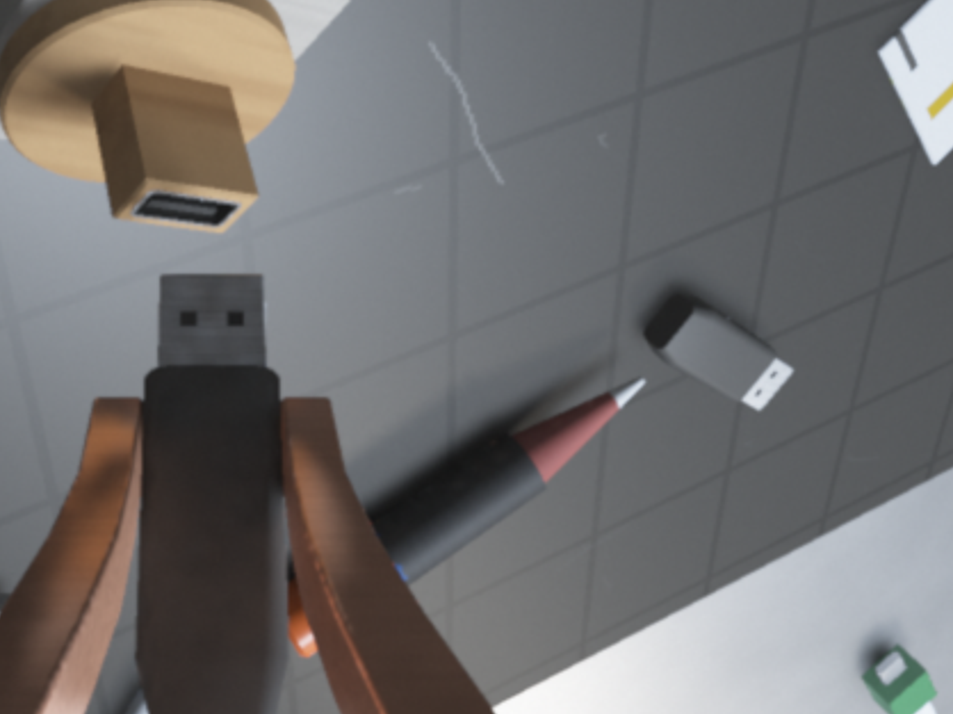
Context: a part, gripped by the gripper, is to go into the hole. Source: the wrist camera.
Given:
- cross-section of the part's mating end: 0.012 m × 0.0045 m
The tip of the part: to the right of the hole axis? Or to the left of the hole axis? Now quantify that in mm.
Right, 1 mm
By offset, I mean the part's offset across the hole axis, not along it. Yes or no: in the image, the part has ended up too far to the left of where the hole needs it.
No
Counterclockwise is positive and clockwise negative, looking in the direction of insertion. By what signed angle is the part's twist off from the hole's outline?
+32°
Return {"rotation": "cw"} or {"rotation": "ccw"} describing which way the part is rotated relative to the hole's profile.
{"rotation": "ccw"}
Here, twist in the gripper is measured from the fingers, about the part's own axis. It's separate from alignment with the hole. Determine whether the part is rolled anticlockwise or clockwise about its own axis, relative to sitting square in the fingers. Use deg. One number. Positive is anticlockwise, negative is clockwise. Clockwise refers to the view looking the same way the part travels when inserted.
0
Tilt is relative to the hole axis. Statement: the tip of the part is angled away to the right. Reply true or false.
true
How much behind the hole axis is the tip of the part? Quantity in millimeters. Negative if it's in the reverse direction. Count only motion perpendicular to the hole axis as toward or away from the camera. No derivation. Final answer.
-3
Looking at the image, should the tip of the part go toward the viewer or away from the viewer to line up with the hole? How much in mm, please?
Away, 3 mm
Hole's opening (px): (186, 209)
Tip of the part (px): (212, 281)
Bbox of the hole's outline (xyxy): [132, 191, 240, 226]
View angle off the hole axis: 60°
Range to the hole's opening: 15.5 cm
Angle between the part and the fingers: 43°
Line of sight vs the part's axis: 63°
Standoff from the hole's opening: 12 mm
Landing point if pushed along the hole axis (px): (192, 196)
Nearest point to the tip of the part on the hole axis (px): (206, 294)
